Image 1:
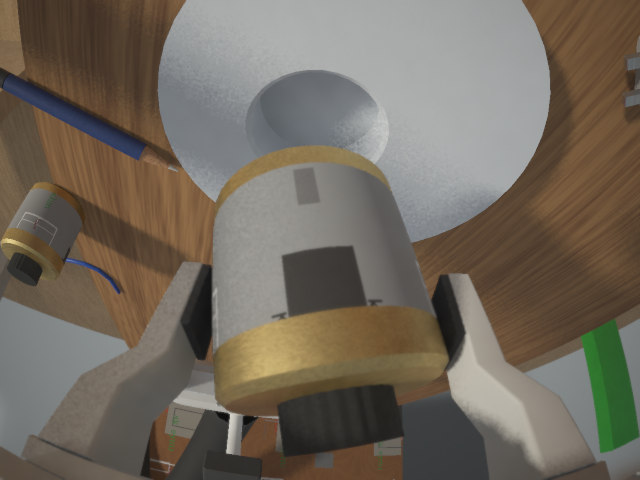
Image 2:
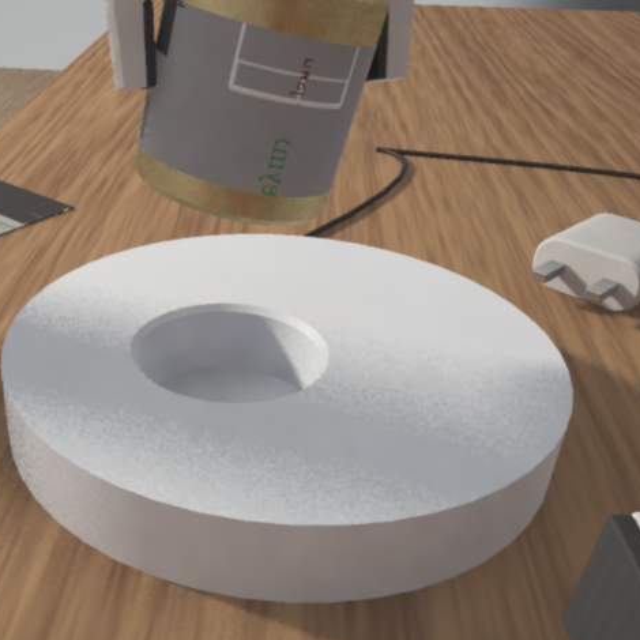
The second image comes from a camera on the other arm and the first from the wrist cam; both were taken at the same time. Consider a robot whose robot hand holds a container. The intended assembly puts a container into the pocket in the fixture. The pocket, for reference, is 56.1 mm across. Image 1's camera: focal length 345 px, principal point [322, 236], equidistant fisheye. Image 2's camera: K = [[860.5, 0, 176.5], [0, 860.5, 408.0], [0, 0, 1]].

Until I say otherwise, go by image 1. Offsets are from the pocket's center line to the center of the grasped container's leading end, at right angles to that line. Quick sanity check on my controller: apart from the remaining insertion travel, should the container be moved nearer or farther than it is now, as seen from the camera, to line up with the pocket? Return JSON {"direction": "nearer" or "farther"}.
{"direction": "farther"}
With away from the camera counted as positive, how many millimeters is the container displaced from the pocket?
-6.1 mm
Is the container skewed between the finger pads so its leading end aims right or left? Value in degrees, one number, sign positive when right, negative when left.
-11
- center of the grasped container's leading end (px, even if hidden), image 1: [303, 210]
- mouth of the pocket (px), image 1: [316, 134]
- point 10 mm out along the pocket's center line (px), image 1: [314, 149]
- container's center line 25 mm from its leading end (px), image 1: [315, 281]
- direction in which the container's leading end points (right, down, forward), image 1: [-0.16, -0.80, 0.58]
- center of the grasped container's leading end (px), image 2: [227, 189]
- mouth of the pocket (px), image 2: [229, 348]
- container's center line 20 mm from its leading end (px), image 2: [246, 117]
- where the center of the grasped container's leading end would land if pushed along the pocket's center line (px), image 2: [221, 338]
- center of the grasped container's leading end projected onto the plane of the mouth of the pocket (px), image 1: [314, 121]
